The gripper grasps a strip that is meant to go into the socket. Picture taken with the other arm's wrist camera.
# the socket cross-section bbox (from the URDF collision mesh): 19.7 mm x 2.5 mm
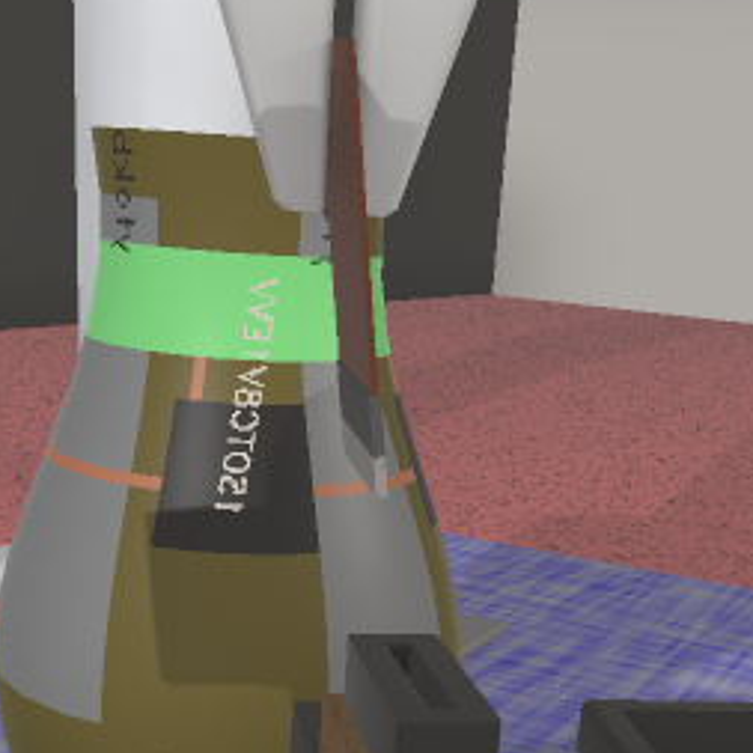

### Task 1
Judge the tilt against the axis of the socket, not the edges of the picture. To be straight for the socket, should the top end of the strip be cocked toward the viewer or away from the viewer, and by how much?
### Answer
Away from the viewer, 5°

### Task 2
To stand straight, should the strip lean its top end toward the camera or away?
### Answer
away

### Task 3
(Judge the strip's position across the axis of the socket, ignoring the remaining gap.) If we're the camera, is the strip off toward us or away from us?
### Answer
away from us

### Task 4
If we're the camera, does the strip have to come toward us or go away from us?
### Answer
toward us

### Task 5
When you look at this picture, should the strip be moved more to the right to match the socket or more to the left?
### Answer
right

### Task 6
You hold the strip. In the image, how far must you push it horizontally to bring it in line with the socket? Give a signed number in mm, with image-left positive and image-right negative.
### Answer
-7 mm

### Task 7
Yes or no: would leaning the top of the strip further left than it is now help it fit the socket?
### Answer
no

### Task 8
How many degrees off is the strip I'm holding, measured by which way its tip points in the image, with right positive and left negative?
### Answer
7°
